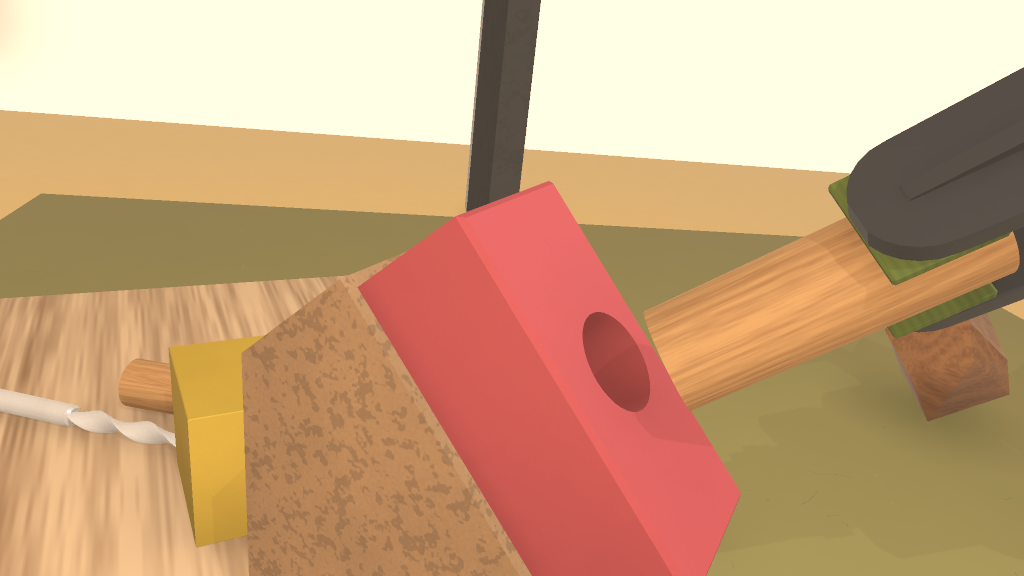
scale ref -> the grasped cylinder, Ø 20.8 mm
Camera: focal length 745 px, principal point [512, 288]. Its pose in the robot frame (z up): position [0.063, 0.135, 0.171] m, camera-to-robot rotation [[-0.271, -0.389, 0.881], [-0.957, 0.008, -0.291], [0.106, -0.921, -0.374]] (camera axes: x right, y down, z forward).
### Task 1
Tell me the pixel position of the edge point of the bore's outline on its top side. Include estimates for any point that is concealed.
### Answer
[594, 312]
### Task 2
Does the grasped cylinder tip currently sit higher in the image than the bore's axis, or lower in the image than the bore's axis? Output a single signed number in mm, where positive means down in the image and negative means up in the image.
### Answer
4
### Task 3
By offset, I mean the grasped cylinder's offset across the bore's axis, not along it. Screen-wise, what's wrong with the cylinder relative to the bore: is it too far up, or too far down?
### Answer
It's too far down on the screen.
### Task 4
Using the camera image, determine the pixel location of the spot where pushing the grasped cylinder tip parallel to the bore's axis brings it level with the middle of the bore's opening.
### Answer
[625, 379]
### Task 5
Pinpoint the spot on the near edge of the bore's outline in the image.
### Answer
[592, 372]
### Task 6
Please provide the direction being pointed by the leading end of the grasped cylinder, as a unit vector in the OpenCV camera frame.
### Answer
[-0.87, 0.43, 0.22]
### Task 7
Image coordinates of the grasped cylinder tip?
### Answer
[667, 360]
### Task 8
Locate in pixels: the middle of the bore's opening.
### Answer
[617, 360]
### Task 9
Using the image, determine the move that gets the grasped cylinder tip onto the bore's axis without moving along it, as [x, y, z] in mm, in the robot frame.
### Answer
[2.7, 1.2, 2.9]
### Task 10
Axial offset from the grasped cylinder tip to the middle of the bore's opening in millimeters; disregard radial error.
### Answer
10 mm
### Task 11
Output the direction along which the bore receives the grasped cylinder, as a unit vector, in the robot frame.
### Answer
[0.51, 0.52, -0.68]
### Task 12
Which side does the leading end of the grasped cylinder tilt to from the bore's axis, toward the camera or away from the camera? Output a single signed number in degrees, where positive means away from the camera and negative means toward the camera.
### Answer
-21
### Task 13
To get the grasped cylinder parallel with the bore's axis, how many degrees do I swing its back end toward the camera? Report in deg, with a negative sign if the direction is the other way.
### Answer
21
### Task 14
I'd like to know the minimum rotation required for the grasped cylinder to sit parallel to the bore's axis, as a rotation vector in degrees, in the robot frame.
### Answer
[-13, -7, -15]
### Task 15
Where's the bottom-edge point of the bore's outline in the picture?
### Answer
[641, 410]
